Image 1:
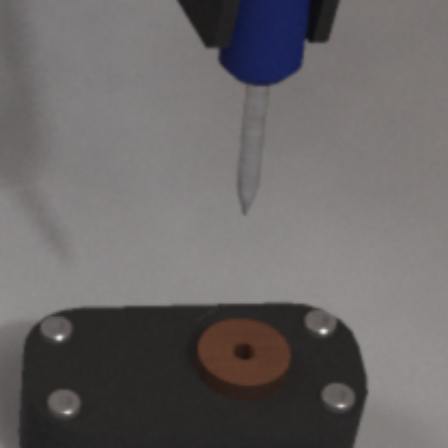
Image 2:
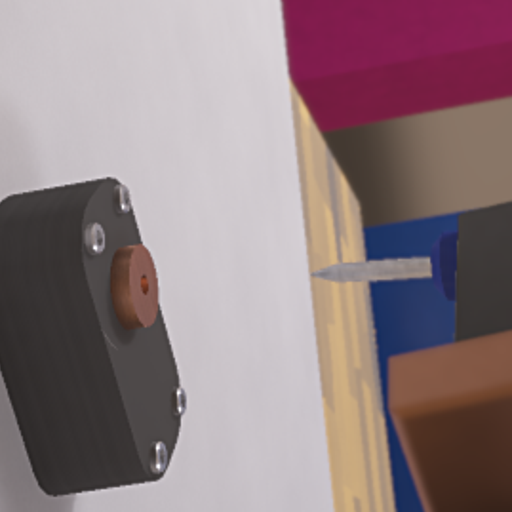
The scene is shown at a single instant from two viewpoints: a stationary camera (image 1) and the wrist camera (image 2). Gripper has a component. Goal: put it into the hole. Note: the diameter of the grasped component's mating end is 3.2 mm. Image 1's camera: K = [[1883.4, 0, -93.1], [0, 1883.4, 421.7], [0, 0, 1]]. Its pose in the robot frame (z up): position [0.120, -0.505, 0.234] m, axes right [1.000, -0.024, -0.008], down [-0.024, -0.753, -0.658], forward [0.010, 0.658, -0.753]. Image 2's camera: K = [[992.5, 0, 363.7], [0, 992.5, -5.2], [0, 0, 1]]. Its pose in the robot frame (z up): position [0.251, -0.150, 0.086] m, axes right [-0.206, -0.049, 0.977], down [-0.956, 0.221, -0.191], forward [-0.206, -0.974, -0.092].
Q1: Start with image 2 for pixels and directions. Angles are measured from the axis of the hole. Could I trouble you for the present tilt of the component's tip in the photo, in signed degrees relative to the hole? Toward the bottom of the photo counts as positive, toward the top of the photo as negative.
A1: -5°

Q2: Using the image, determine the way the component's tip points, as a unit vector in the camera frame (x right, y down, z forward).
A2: [-0.95, 0.14, 0.26]

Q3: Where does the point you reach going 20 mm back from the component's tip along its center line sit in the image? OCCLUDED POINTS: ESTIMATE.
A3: [421, 267]

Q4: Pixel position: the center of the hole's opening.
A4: [144, 284]

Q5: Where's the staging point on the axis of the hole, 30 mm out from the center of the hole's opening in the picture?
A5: [310, 256]

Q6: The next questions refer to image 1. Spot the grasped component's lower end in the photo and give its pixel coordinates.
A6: [244, 214]

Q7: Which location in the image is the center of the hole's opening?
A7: [244, 351]

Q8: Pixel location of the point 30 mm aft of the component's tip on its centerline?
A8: [264, 21]

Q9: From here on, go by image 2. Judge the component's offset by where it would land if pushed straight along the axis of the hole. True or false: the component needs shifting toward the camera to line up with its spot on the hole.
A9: True

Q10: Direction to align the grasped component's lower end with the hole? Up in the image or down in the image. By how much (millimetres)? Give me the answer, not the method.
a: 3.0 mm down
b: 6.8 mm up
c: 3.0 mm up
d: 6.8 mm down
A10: c

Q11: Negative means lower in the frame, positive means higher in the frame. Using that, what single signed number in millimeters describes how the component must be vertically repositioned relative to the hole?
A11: +3.0 mm

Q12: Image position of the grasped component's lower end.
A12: [310, 274]

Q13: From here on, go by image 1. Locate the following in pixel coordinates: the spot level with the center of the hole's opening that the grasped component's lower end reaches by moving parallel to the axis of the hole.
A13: [220, 354]

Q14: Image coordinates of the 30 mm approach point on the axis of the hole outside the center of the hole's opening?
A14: [270, 206]

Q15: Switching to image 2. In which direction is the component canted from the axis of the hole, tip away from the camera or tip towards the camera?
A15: Away

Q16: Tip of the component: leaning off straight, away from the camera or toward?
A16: Away

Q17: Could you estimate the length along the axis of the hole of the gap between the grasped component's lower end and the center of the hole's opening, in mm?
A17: 29.1 mm

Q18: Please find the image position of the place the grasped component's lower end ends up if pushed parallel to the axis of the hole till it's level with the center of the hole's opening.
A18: [150, 301]

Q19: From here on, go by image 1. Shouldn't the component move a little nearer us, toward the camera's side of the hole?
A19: No

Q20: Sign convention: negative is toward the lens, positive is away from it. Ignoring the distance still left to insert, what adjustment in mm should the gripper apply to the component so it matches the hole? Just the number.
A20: 1.5
